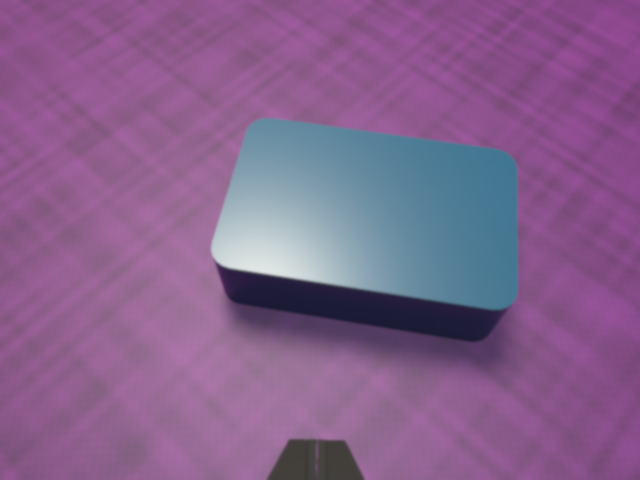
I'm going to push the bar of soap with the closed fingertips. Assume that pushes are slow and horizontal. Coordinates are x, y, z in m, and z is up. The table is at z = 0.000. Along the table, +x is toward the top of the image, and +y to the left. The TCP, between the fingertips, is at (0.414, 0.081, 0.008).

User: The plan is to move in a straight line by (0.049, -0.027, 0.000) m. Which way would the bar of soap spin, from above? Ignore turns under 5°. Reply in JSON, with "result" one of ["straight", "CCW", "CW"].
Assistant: {"result": "CCW"}
